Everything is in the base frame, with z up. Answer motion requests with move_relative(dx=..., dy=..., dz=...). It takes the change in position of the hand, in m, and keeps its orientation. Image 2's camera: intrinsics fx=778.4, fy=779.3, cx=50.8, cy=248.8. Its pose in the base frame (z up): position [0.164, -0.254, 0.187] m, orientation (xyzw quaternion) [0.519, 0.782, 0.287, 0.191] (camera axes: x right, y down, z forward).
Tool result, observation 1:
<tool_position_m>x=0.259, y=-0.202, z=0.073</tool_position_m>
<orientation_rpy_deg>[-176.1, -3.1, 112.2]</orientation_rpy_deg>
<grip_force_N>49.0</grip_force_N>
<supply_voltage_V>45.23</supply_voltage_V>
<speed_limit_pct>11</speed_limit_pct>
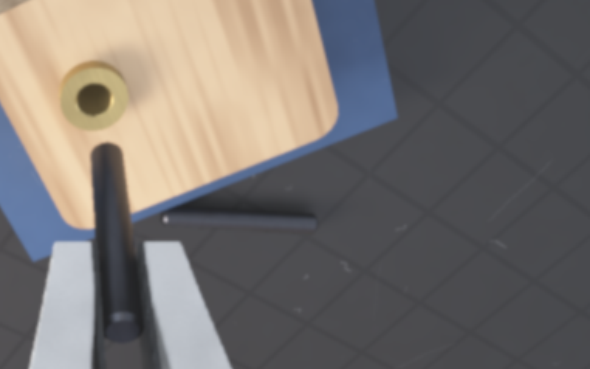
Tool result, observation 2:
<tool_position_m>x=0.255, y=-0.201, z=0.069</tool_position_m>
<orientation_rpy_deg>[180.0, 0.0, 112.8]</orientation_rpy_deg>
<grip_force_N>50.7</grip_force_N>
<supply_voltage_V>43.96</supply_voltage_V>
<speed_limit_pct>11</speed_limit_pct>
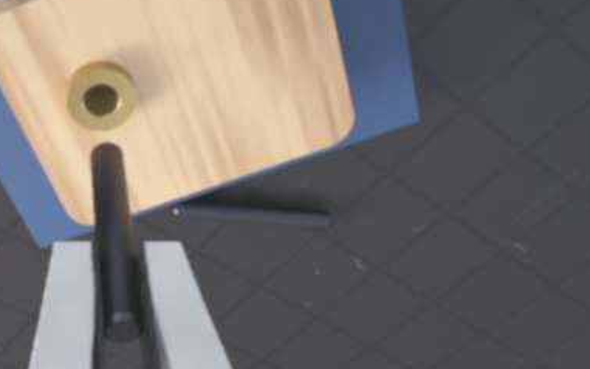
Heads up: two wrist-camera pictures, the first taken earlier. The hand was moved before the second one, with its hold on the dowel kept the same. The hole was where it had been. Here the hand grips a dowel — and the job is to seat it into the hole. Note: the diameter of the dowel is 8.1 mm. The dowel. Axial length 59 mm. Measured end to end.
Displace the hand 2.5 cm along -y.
move_relative(dx=0.000, dy=-0.025, dz=0.000)
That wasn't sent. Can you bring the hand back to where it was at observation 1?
move_relative(dx=0.004, dy=-0.001, dz=0.004)
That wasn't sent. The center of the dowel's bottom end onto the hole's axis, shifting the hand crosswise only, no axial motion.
move_relative(dx=0.000, dy=0.000, dz=0.000)
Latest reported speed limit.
11%
